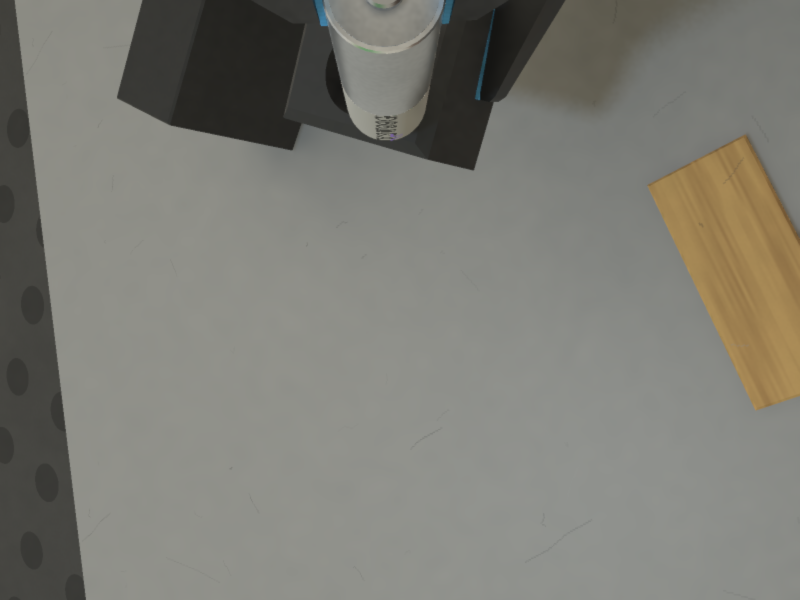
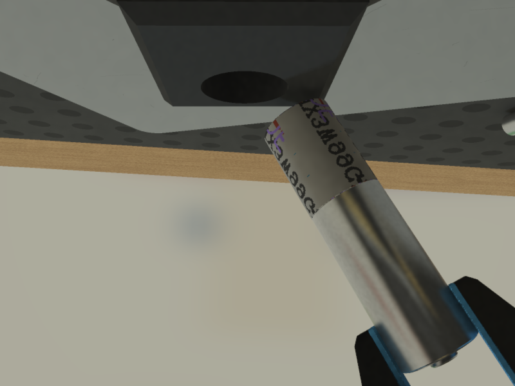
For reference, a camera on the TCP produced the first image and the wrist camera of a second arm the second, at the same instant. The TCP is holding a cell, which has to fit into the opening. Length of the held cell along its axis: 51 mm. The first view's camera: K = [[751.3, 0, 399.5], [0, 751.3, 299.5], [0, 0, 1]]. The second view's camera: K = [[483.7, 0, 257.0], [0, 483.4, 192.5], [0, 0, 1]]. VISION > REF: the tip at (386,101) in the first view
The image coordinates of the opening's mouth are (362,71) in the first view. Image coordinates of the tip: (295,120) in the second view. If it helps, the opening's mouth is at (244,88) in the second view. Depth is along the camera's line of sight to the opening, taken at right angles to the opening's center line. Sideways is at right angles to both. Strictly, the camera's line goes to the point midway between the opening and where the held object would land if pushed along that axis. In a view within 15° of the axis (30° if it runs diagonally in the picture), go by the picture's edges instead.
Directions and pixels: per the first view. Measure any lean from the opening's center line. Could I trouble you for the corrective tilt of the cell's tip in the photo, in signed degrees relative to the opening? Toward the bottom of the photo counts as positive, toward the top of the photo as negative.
-14°
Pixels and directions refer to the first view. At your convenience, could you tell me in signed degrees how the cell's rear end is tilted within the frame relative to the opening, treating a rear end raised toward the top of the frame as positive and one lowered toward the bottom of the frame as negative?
+14°
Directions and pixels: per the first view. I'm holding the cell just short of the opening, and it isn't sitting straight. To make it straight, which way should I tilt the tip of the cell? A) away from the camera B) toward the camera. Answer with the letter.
B
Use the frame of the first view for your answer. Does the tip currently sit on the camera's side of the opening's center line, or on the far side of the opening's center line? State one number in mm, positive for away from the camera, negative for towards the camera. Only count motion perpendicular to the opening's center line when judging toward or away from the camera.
-10
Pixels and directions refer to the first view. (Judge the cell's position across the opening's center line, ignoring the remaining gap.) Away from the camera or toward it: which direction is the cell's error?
Toward the camera.
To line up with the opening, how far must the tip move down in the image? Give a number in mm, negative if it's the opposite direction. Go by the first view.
-4
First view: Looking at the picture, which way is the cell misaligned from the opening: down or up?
Down
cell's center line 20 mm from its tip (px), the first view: (385,68)
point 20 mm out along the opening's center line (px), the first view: (299,46)
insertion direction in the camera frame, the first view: [0.48, -0.06, 0.88]
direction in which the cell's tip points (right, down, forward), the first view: [-0.01, -0.01, 1.00]
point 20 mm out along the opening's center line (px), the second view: (245,191)
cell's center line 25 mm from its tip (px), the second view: (361,227)
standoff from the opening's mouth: 5 mm
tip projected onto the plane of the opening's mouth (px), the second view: (294,96)
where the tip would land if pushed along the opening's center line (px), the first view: (400,106)
